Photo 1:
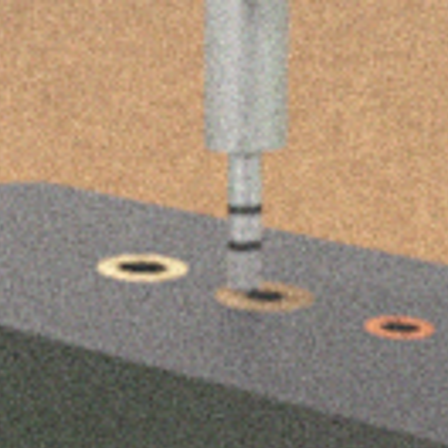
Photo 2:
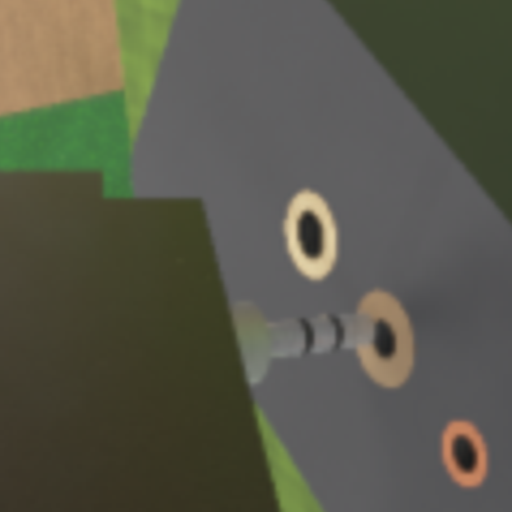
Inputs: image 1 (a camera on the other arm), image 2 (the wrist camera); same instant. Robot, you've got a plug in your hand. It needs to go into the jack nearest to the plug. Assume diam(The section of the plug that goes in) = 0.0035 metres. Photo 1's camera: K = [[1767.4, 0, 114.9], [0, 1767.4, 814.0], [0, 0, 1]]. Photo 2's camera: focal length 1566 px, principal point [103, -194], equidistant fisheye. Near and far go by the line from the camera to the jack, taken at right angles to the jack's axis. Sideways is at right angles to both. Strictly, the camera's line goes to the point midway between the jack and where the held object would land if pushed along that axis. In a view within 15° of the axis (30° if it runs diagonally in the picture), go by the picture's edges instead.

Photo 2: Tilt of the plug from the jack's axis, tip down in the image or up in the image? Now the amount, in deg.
Down, 4°

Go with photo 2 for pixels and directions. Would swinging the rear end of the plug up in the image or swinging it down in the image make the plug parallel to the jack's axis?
Down

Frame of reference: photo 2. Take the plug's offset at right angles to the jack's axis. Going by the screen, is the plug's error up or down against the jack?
The error is up on the screen.

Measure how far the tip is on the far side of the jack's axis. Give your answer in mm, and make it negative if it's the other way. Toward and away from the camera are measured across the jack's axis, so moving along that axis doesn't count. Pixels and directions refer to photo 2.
1.8

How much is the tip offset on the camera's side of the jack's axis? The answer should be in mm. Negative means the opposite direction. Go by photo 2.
-1.8

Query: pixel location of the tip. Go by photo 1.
[244, 291]

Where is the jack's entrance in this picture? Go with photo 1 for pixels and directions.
[265, 296]

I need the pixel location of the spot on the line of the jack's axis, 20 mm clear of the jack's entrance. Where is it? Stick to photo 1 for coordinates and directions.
[278, 87]

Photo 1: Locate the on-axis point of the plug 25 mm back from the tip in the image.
[246, 23]

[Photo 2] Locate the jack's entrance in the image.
[384, 339]

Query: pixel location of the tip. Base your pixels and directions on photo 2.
[369, 328]

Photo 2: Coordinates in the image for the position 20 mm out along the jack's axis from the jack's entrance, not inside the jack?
[213, 375]

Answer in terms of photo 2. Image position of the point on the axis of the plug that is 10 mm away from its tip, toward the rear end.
[285, 338]

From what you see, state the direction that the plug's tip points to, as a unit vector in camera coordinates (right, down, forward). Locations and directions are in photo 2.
[0.91, 0.06, 0.40]

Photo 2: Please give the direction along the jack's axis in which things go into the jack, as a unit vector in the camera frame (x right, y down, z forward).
[0.89, 0.00, 0.45]

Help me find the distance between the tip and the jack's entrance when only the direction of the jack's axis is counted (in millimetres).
0.2 mm

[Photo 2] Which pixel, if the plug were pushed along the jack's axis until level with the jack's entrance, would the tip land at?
[371, 328]

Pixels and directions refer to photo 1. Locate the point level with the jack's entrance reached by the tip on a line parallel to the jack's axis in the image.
[243, 293]
